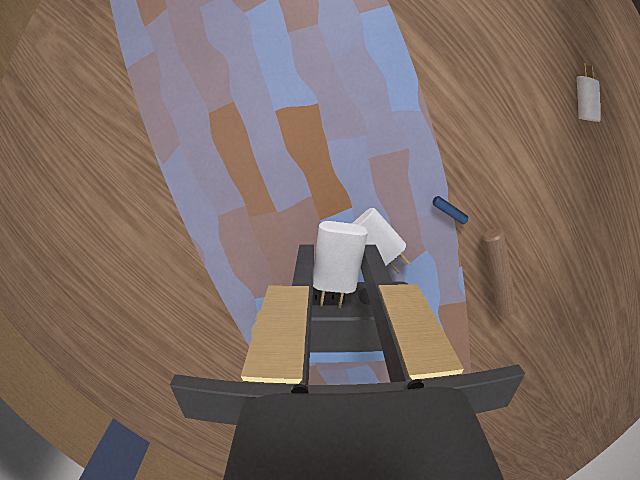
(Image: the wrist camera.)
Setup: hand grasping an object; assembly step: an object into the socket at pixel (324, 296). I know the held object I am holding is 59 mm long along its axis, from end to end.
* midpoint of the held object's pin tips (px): (330, 305)
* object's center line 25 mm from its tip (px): (335, 274)
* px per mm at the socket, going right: 1.3
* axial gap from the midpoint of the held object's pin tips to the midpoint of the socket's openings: 2.1 mm
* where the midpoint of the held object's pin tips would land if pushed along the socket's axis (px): (330, 307)
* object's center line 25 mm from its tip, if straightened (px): (330, 273)
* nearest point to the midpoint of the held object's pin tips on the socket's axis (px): (324, 294)
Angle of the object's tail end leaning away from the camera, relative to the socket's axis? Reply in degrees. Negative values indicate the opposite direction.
-3
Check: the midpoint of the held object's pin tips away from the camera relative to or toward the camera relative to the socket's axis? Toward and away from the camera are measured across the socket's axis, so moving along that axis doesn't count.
toward
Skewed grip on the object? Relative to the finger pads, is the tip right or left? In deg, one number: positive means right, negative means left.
-7
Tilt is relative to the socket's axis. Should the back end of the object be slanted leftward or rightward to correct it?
It should be slanted leftward.
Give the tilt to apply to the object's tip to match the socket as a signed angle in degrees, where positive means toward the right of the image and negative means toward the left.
+8°
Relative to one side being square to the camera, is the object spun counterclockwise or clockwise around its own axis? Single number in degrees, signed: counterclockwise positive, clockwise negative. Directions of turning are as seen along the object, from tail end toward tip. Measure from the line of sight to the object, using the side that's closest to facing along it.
7
